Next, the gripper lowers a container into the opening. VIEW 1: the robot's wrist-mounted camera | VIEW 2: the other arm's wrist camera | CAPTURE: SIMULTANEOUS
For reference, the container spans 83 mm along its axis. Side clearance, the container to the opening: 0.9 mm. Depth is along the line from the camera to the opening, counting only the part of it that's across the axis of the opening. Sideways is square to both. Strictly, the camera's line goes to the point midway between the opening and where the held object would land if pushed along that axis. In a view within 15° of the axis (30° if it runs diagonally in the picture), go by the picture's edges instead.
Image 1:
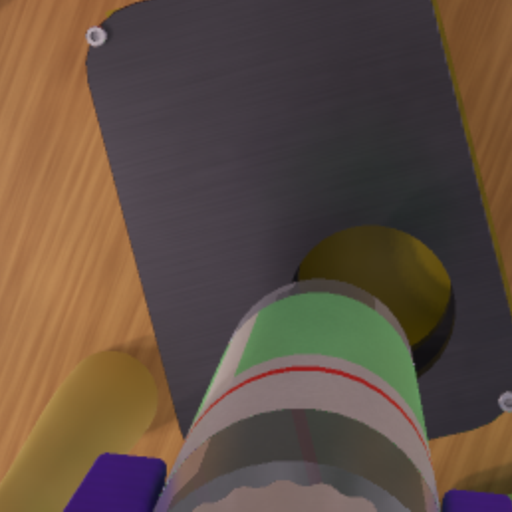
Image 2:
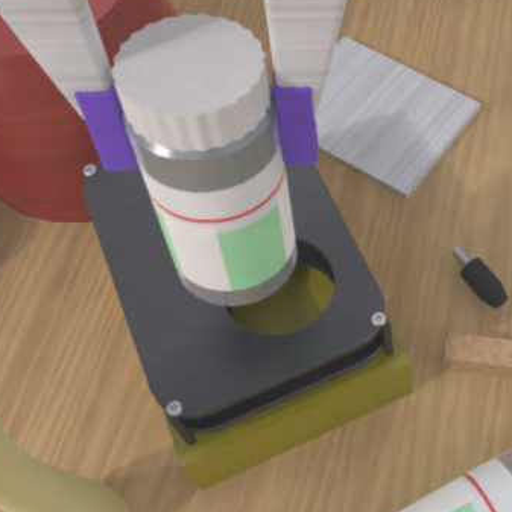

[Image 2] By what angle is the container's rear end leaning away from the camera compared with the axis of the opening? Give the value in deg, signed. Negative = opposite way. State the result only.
3
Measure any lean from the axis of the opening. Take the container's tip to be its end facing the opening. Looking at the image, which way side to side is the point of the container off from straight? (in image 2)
Left
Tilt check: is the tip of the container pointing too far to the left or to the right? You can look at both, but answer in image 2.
left
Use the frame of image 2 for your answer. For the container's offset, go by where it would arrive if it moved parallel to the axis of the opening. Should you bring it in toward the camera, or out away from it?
Out away from it
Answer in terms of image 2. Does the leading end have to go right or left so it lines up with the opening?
right
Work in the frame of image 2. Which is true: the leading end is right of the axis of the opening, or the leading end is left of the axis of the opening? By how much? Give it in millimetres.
9.7 mm left
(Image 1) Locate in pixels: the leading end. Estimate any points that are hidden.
(319, 370)
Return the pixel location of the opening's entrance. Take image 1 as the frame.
(371, 308)
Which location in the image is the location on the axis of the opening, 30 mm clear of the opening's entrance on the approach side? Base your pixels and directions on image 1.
(364, 369)
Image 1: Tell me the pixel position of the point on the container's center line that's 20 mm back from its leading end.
(313, 418)
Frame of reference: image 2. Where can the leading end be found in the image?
(238, 259)
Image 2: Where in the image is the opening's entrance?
(278, 284)
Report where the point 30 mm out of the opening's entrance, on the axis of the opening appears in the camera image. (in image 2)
(263, 239)
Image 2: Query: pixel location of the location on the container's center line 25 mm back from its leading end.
(226, 211)
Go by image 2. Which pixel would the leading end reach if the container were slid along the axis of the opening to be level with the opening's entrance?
(252, 296)
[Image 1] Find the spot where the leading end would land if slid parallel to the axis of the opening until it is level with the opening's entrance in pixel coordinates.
(331, 319)
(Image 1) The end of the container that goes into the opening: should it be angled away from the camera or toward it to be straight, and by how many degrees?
Toward the camera, 4°
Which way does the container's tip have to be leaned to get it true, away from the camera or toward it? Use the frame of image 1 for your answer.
Toward
